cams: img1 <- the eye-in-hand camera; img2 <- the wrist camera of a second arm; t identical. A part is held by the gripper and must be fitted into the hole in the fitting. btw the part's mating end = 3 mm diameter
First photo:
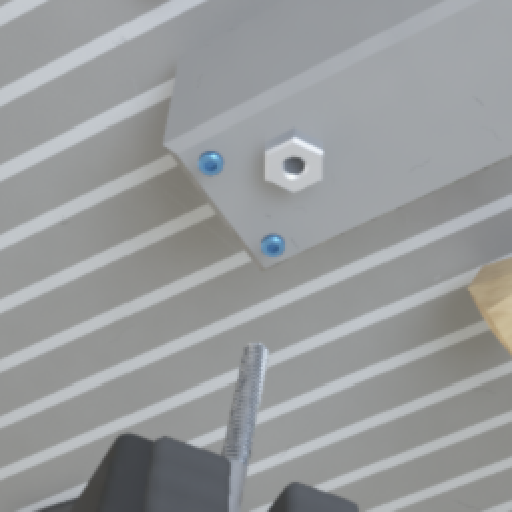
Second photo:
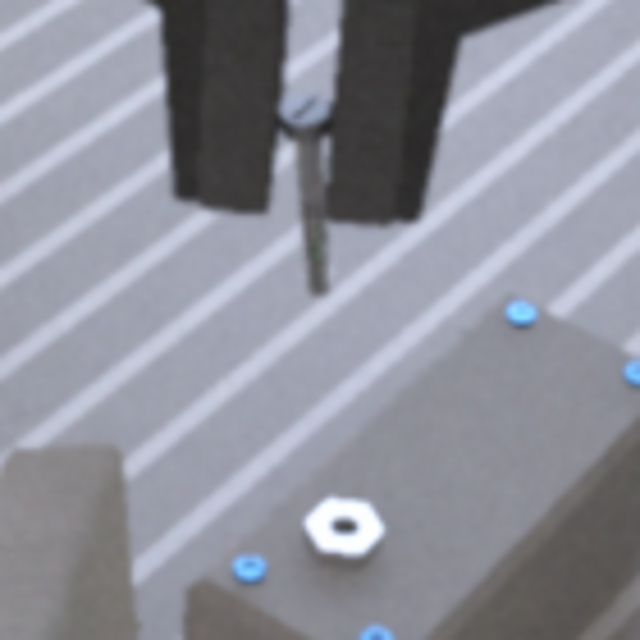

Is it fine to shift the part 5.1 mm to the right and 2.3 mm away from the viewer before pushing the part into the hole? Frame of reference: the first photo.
No. Swing the part's back end 8 degrees to the right, pivoting on its leading end. Then make that move, and guide it straight in.
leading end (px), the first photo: (256, 351)
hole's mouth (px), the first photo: (294, 167)
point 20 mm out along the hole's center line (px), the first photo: (297, 258)
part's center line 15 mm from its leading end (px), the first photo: (232, 471)
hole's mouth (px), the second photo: (344, 526)
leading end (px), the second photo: (319, 288)
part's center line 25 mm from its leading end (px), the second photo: (306, 123)
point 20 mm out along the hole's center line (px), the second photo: (356, 406)
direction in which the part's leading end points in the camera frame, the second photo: [0.02, 0.68, 0.73]
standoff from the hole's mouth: 37.8 mm
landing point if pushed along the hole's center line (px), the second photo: (299, 523)
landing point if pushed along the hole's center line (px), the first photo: (260, 154)
